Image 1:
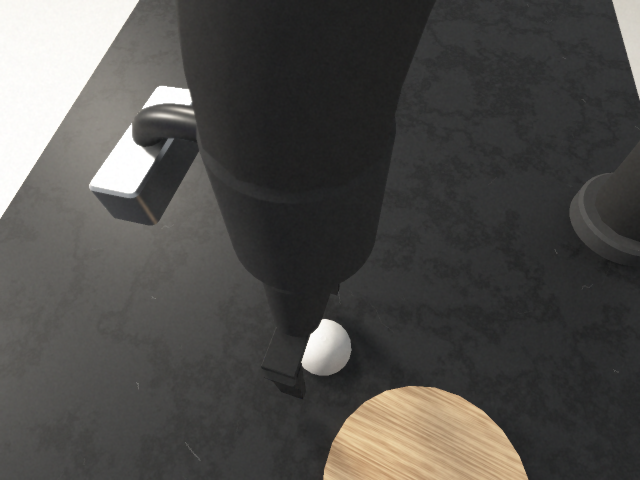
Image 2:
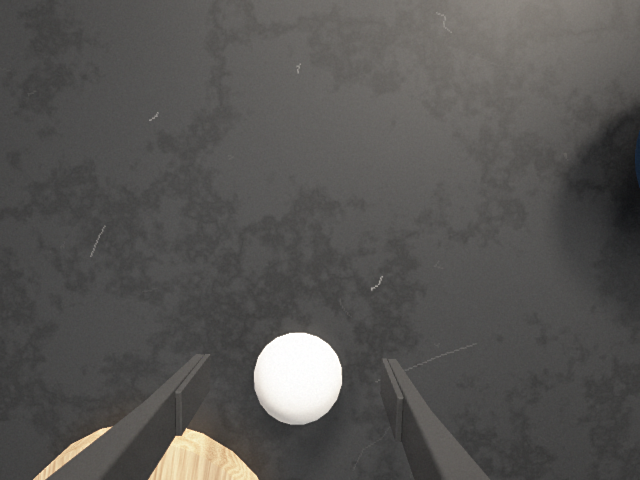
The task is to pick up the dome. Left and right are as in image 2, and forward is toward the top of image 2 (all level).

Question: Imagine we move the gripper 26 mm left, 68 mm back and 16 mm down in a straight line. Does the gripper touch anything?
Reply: Yes
